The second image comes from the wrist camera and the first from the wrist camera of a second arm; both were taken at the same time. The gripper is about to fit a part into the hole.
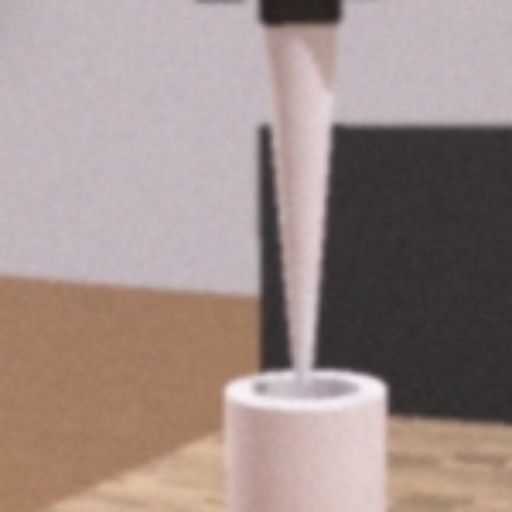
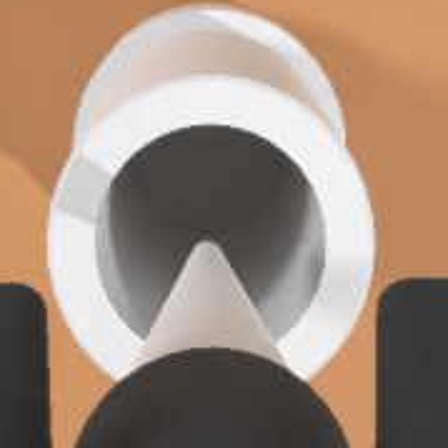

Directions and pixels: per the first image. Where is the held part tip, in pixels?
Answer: (302, 382)

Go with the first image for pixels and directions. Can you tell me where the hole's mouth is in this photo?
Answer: (305, 388)

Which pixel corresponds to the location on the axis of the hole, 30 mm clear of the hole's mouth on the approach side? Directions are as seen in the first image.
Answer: (303, 181)

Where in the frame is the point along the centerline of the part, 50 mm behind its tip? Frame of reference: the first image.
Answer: (300, 33)

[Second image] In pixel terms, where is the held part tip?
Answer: (206, 257)

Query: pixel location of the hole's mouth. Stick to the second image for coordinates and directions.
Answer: (210, 242)

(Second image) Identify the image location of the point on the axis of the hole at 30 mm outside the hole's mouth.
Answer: (211, 344)

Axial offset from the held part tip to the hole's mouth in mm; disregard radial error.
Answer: 1.0 mm

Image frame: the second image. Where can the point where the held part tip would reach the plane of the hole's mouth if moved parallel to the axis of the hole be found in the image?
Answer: (206, 254)

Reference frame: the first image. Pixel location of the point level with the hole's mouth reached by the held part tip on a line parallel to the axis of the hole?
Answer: (302, 389)

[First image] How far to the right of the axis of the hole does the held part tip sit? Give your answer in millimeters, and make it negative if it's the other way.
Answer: -0.4

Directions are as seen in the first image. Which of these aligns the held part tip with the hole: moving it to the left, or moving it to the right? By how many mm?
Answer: right, 0.4 mm

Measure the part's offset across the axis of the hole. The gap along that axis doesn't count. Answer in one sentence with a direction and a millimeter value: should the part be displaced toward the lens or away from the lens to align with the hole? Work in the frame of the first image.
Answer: It should be displaced 0.7 mm away from the lens.
